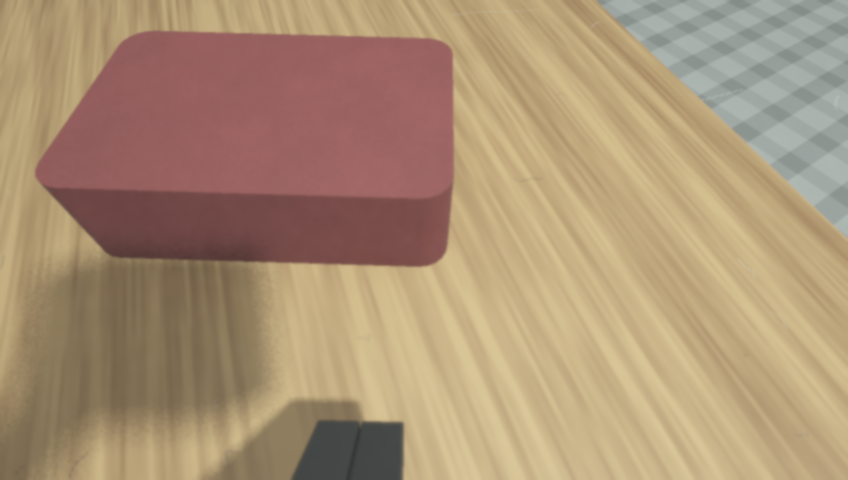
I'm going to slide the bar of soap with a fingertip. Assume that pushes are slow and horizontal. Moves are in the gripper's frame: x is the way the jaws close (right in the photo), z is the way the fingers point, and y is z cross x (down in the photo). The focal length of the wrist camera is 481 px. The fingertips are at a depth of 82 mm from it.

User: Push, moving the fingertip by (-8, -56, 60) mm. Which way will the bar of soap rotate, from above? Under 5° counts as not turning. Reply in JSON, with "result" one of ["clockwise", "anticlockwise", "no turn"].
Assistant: {"result": "anticlockwise"}
